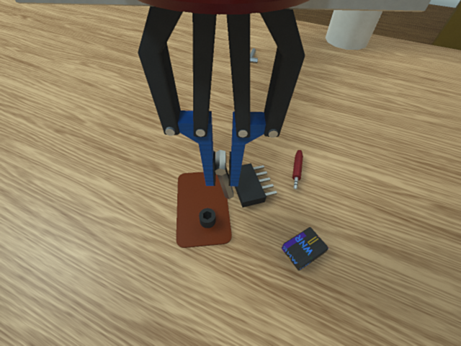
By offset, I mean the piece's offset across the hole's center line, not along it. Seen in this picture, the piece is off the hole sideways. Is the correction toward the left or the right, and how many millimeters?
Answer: Toward the left, 18 mm
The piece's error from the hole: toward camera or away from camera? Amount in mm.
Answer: Away from camera, 3 mm.
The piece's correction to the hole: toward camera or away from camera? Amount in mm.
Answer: Toward camera, 3 mm.
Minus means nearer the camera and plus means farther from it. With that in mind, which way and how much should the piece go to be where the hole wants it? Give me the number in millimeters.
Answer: -3 mm
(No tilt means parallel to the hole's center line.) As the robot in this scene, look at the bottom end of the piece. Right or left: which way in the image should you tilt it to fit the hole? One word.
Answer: left
